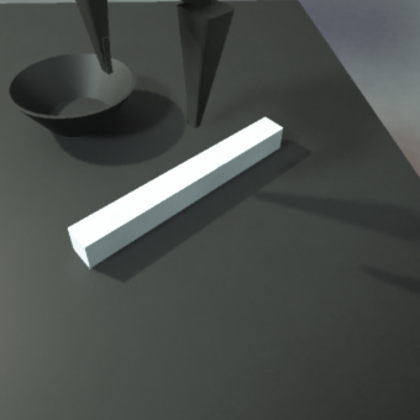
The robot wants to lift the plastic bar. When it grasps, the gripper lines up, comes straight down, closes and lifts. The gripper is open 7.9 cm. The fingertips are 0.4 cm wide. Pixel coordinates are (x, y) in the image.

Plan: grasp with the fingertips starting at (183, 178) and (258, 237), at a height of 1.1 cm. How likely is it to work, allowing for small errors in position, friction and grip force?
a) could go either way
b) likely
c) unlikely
c
